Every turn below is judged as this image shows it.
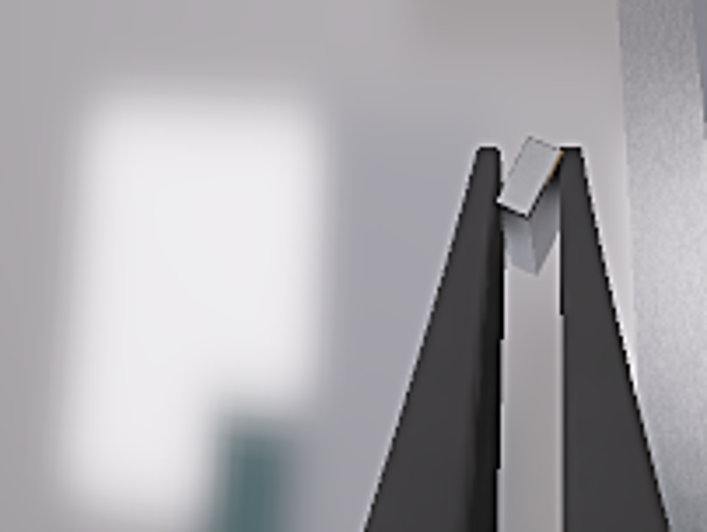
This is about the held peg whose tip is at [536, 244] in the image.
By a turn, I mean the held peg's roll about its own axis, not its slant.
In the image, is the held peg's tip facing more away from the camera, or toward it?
away
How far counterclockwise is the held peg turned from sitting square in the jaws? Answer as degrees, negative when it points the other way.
-26.0
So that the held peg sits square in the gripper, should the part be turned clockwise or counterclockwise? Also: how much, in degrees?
counterclockwise, 26.0 degrees
